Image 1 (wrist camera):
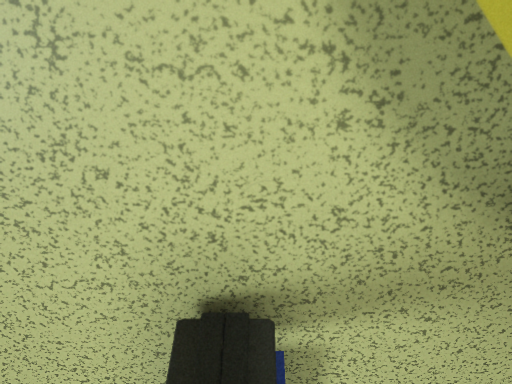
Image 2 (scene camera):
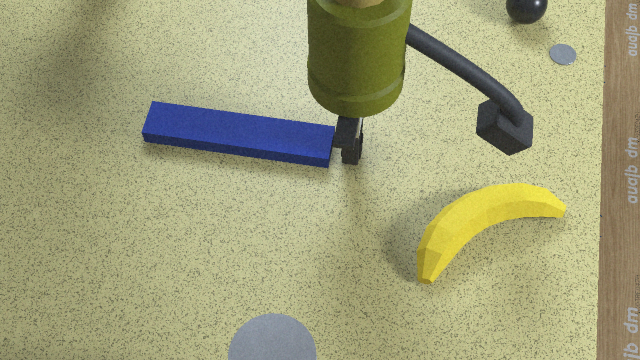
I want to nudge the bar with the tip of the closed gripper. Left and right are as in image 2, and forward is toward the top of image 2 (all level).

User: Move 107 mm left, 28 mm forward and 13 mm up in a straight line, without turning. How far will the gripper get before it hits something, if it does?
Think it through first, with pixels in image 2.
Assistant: Path of the gripper's tip: [351, 152] to [232, 118]
Height above the table: 4 mm to 18 mm
After 10 mm, a finger hits the bar at [331, 140].
Answer: About 10 mm
